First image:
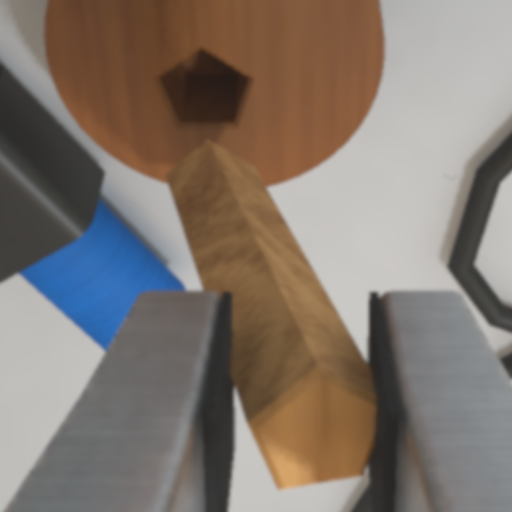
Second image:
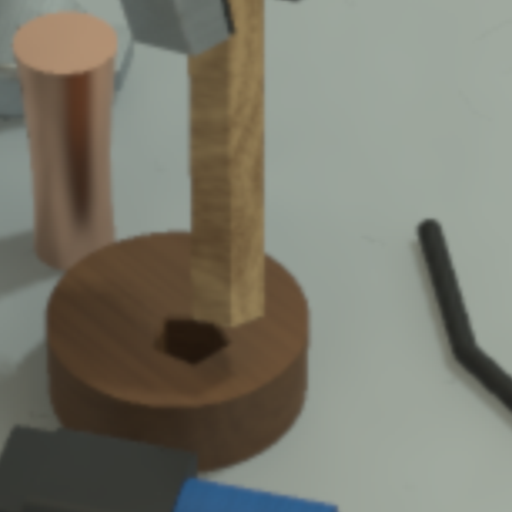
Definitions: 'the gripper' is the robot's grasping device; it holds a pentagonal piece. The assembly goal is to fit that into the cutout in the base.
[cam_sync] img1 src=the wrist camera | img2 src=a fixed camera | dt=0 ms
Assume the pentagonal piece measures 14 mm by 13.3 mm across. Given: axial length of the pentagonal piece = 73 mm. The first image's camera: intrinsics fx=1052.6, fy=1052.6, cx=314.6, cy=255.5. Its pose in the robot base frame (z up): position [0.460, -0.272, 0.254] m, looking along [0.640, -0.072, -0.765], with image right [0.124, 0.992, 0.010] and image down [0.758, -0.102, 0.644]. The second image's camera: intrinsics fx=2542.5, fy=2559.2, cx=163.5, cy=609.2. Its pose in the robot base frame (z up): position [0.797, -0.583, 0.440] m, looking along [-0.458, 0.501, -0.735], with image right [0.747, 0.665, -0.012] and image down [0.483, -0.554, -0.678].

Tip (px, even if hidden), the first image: (210, 182)
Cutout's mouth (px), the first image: (204, 92)
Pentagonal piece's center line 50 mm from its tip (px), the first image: (273, 326)
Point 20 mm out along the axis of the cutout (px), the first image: (194, 165)
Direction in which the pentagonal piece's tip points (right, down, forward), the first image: [-0.23, -0.39, 0.89]
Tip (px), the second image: (227, 315)
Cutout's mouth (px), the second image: (190, 337)
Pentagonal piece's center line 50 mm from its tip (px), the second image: (225, 56)
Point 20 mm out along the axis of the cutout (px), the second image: (190, 257)
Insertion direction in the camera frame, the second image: [0.01, 0.68, 0.73]
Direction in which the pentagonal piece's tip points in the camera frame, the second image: [0.02, 0.89, 0.45]
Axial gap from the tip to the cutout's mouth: 11.1 mm
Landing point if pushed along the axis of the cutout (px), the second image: (227, 359)
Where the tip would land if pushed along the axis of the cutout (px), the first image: (214, 143)
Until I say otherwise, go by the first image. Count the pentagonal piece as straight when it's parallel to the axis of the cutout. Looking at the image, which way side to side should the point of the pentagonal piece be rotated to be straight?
Right
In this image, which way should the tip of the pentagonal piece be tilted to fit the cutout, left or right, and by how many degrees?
Right, 10 degrees
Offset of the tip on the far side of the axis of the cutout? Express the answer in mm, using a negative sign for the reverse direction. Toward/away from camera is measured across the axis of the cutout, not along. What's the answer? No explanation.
+9.3
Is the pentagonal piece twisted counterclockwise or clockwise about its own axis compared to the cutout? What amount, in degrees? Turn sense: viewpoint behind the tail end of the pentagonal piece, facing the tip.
0°
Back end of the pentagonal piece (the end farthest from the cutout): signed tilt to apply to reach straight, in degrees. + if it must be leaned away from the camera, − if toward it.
18°
